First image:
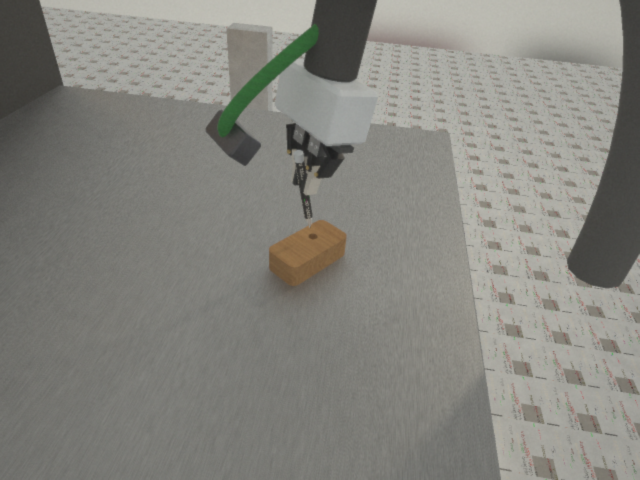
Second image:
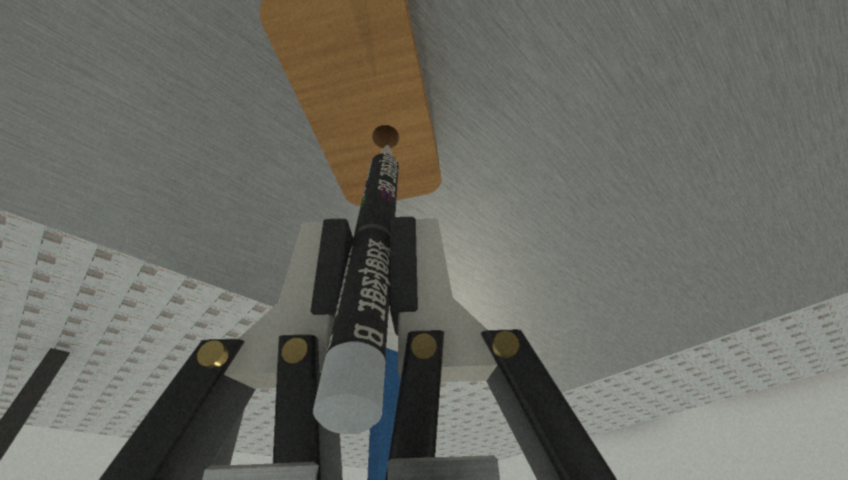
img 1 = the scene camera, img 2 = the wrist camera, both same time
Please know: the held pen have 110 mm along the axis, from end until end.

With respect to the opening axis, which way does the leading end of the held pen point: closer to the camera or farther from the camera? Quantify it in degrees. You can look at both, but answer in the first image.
Farther, 8°

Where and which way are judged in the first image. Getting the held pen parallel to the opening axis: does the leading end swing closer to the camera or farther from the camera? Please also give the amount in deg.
Closer, 8°

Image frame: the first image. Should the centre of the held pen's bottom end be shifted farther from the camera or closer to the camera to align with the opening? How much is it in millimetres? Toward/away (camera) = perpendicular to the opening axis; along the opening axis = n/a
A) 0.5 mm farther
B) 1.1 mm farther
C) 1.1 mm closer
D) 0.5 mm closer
B

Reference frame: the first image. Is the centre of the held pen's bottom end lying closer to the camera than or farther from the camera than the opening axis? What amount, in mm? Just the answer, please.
Closer, 1.1 mm
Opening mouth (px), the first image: (313, 236)
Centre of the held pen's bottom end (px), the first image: (310, 228)
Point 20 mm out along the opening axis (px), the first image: (313, 223)
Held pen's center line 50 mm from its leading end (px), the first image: (305, 196)
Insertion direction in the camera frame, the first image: [-0.06, 0.78, 0.62]
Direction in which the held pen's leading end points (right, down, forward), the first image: [0.10, 0.69, 0.71]
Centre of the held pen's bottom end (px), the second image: (387, 145)
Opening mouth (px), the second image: (385, 137)
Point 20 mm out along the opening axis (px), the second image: (384, 164)
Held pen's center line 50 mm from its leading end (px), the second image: (377, 210)
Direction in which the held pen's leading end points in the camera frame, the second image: [-0.03, -0.58, 0.82]
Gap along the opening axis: 12.7 mm
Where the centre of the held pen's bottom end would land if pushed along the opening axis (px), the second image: (388, 129)
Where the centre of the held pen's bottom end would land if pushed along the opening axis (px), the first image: (309, 236)

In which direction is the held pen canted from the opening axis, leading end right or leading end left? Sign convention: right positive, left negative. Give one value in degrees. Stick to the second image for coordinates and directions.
+2

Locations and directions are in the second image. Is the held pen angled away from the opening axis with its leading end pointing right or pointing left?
Right

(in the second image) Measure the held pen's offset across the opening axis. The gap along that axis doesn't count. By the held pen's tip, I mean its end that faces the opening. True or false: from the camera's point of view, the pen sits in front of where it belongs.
True
